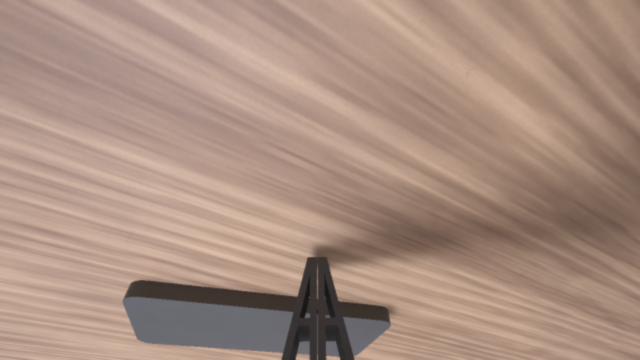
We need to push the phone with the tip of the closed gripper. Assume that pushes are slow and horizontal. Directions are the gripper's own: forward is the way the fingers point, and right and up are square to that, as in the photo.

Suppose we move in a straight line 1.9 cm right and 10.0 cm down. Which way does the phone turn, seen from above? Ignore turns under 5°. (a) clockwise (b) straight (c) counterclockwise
a

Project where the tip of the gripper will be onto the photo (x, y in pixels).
(345, 342)

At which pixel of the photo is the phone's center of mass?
(261, 325)

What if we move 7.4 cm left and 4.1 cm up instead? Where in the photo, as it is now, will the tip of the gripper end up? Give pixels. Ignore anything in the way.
(105, 209)

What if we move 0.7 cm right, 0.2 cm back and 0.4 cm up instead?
(334, 266)
